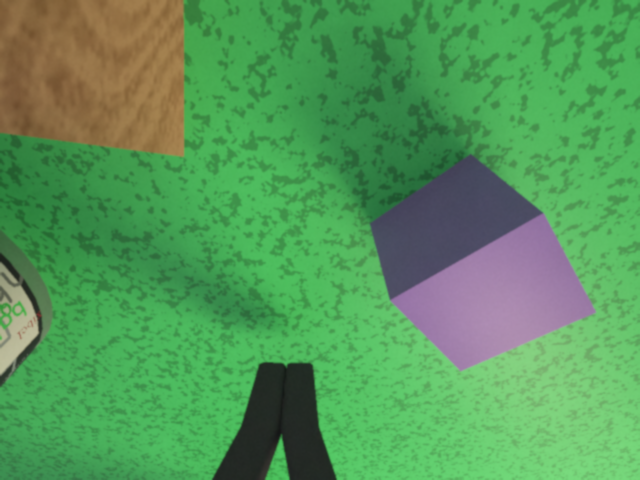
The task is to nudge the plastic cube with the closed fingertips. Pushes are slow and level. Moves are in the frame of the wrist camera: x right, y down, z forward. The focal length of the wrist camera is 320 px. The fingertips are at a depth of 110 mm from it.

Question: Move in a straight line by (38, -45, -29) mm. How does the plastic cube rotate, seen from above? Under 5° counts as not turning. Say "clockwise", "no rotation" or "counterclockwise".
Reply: clockwise

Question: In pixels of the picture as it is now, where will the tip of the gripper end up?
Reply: (424, 239)
